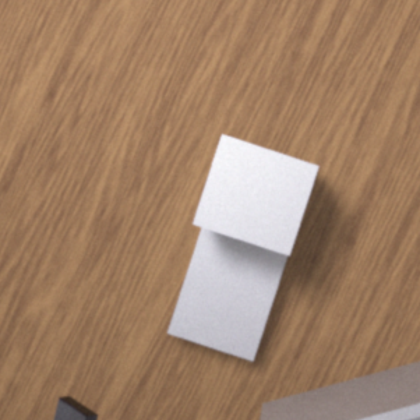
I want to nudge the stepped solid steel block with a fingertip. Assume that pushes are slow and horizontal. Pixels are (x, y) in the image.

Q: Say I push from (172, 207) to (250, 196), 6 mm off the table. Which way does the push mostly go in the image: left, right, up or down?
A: right

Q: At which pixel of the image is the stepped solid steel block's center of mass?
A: (251, 220)

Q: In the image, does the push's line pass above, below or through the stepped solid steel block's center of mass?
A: Above it

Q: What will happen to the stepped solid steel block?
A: It slides, and turns clockwise by about 15° (seen from above).
